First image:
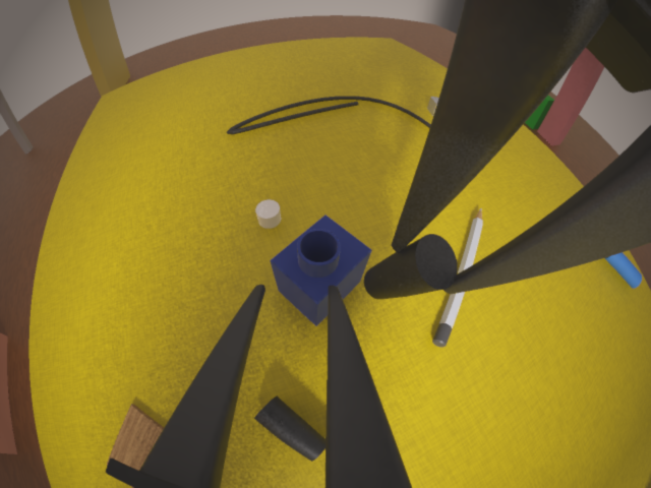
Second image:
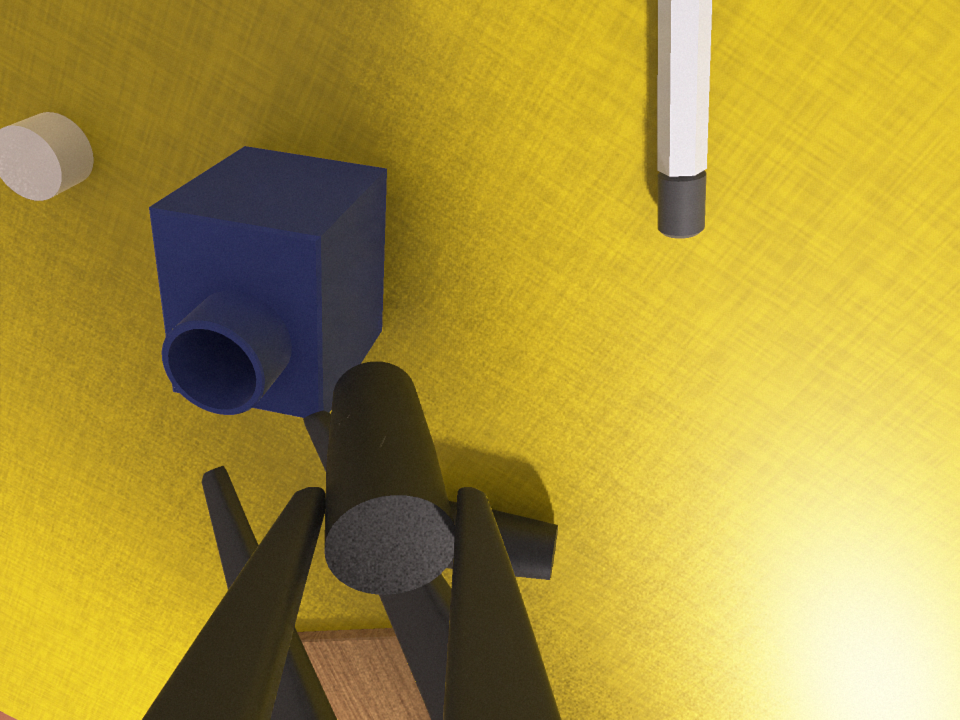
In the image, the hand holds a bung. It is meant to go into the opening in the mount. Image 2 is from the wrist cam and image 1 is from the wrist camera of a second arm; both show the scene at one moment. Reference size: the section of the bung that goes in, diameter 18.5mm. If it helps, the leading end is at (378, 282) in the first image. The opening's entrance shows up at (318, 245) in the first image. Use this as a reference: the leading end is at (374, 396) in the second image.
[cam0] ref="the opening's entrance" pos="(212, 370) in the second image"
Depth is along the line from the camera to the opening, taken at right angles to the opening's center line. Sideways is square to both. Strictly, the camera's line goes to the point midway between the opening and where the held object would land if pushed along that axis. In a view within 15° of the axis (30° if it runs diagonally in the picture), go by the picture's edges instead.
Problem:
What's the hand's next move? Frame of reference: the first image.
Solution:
Swing the bung's tail end 20° left and 9° to the far side, pivoting on its leading end. Move the bung 32 mm left and 13 mm to the far side. Then push it straight in.
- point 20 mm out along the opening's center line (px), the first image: (319, 221)
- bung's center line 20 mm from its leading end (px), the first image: (403, 273)
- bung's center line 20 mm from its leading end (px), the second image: (382, 461)
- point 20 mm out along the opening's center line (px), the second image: (158, 427)
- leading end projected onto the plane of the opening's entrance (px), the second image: (379, 388)
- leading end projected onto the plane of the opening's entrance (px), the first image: (377, 285)
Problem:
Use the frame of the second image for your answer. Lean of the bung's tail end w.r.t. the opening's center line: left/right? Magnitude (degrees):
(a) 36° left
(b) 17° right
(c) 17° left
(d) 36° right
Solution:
b
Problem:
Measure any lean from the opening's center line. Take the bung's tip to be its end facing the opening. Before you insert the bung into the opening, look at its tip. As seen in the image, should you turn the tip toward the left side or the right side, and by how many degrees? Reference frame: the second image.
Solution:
The right side, 17 degrees
